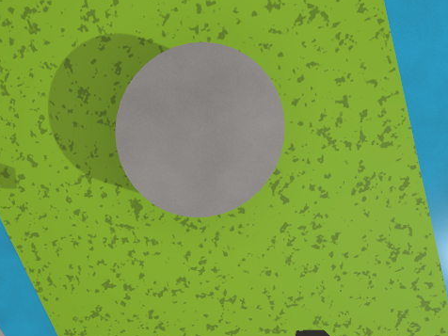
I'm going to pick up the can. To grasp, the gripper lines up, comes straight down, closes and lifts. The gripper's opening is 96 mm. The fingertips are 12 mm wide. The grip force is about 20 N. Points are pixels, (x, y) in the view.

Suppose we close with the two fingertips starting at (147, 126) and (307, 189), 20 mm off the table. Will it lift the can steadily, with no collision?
No.
